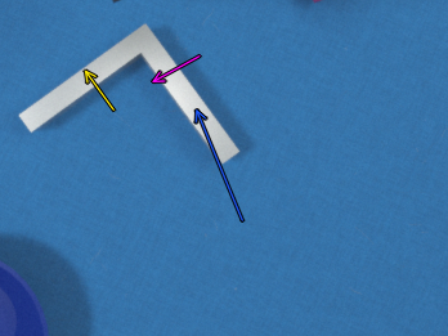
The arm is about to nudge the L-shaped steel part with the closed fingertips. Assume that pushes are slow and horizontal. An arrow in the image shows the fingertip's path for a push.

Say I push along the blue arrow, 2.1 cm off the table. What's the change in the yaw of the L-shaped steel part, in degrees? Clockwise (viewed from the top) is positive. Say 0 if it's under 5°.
-15
